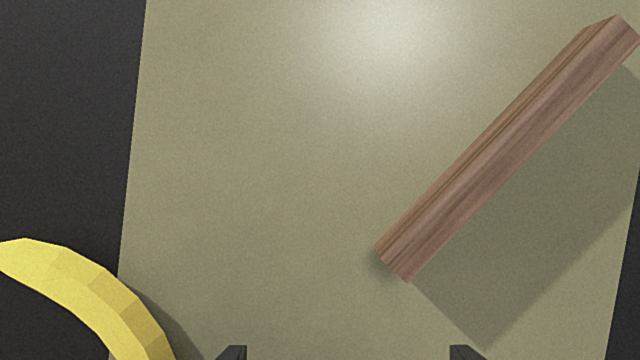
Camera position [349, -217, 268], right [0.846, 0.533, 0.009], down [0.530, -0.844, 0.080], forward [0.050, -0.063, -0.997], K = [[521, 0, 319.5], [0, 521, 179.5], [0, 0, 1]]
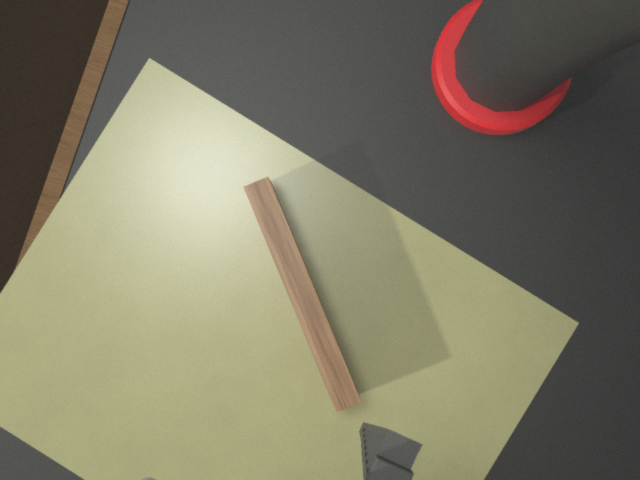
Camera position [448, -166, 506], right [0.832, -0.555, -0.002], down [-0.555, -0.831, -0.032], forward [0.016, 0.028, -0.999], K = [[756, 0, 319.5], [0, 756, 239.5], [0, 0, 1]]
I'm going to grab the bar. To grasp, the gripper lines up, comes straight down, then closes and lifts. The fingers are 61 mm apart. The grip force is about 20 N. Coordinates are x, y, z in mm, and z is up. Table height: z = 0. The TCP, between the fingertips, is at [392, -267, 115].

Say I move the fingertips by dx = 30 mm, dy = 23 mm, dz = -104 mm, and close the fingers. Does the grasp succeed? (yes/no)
no

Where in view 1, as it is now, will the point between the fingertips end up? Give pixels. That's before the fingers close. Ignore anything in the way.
[410, 260]

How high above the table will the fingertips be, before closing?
11 mm

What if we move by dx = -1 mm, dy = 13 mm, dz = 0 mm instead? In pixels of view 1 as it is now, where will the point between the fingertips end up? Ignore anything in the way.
[371, 316]
